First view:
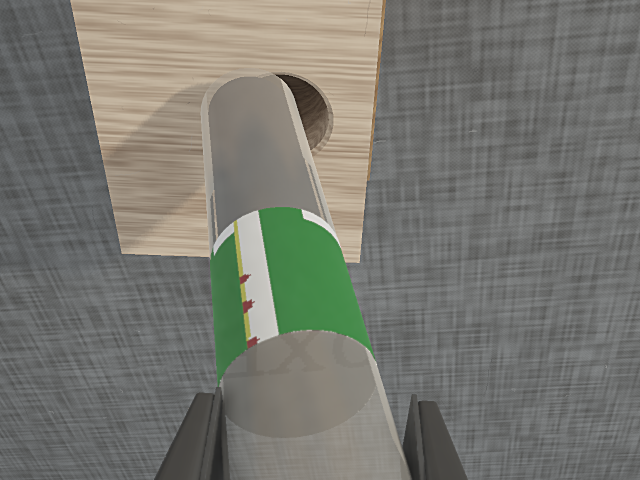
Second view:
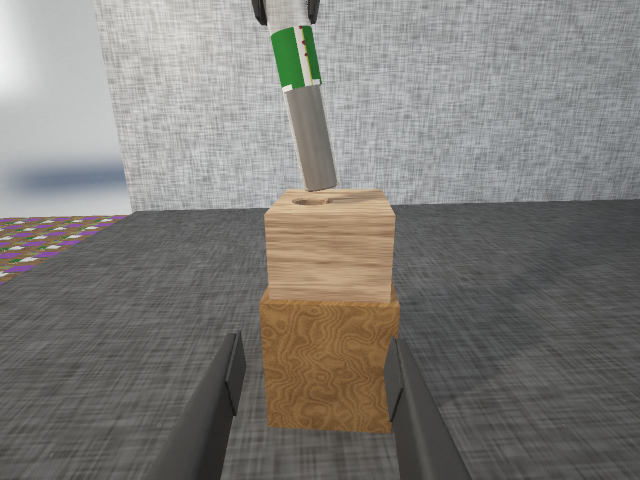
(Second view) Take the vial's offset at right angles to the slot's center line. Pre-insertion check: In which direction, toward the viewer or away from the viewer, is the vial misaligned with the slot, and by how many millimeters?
Toward the viewer, 8.6 mm

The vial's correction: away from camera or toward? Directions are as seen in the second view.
Away from the camera.

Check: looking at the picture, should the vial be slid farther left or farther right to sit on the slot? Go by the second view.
Farther left

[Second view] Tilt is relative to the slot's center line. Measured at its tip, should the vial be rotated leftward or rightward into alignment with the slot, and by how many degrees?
Leftward, 11°

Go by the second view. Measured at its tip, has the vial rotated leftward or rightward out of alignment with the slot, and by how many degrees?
Rightward, 11°
